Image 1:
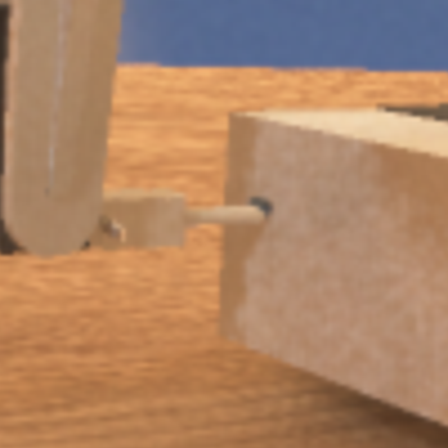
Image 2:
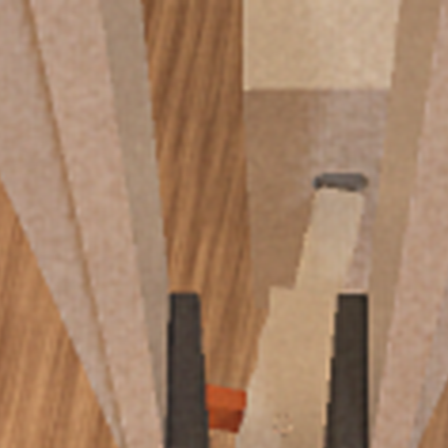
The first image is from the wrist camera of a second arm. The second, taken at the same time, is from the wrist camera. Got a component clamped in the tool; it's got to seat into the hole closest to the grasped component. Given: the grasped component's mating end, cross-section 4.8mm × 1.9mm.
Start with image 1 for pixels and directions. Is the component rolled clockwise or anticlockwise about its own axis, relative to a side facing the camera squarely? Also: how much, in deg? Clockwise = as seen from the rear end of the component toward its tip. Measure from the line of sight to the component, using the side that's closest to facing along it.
Unclear from this view: probably between 30 deg clockwise and 22 deg anticlockwise. I'd look again from closer, or from another side.
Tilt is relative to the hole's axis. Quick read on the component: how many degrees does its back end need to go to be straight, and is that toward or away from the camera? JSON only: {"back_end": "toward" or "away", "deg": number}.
{"back_end": "toward", "deg": 11}
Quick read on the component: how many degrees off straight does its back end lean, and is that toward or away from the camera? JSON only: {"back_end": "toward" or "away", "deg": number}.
{"back_end": "away", "deg": 11}
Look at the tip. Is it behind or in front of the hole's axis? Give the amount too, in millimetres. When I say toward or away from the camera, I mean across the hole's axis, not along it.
behind, 0.2 mm
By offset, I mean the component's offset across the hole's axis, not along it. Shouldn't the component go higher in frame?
Yes
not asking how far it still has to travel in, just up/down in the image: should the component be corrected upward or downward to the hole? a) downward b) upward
b
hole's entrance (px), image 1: (260, 206)
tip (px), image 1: (256, 214)
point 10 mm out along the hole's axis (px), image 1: (203, 210)
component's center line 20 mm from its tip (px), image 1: (126, 218)
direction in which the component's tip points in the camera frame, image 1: [0.82, -0.02, 0.57]
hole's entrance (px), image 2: (340, 182)
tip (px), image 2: (340, 195)
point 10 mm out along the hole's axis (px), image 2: (340, 277)
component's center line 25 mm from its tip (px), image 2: (287, 431)
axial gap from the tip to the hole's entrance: 0.6 mm
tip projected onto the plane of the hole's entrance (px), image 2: (340, 190)
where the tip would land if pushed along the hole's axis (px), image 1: (260, 214)
